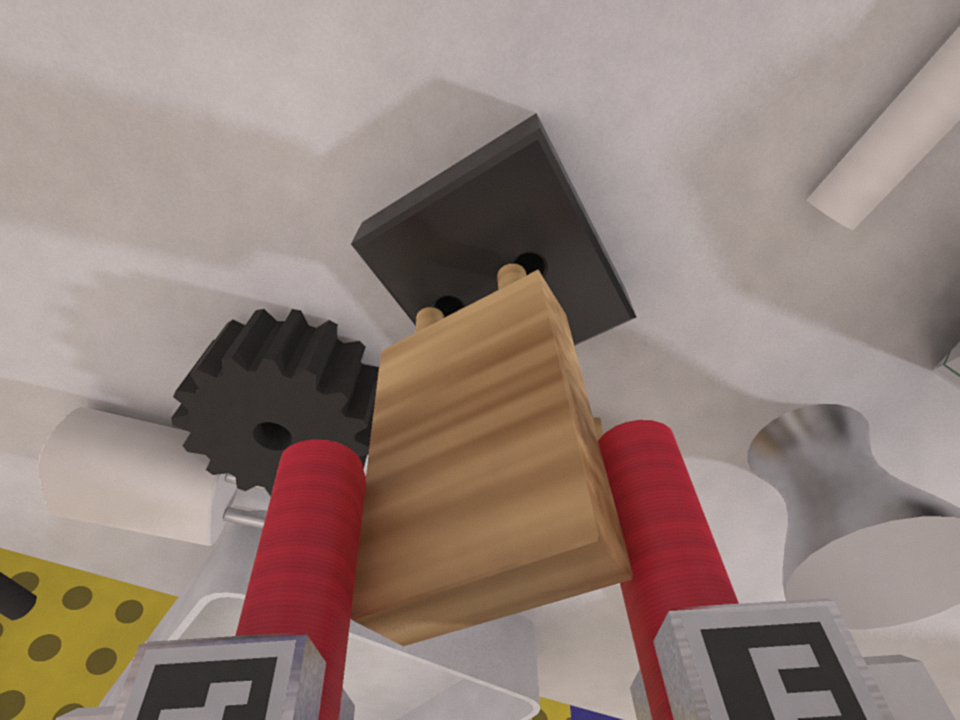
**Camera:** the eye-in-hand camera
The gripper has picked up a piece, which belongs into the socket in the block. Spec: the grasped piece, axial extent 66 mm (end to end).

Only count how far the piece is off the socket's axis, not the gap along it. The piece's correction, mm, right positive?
3.8 mm
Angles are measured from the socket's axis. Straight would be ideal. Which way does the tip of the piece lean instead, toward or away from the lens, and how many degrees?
Toward the lens, 6°
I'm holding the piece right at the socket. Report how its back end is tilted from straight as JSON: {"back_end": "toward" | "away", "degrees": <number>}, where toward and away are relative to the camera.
{"back_end": "away", "degrees": 6}
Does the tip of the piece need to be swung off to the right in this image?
Yes.
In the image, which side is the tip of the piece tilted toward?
Left
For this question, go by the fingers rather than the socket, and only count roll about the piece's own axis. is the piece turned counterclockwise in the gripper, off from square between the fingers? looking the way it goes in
yes
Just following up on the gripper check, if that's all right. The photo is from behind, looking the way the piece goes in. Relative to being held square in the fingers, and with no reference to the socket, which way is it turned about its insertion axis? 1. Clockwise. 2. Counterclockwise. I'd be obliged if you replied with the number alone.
2
